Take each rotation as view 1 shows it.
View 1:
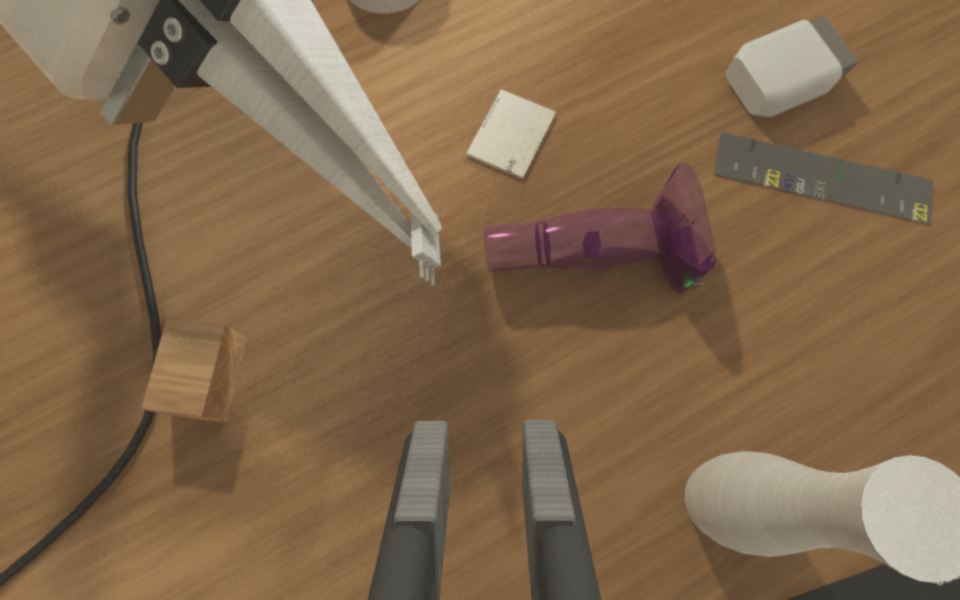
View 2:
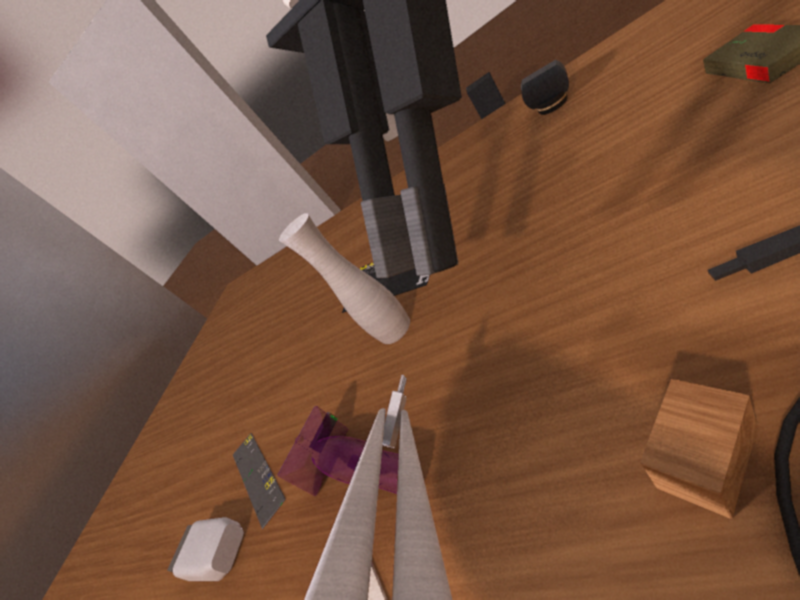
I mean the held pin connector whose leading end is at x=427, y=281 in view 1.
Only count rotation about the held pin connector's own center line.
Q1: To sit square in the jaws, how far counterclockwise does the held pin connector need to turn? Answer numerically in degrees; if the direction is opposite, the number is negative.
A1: 14
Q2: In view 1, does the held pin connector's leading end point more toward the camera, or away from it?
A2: Toward
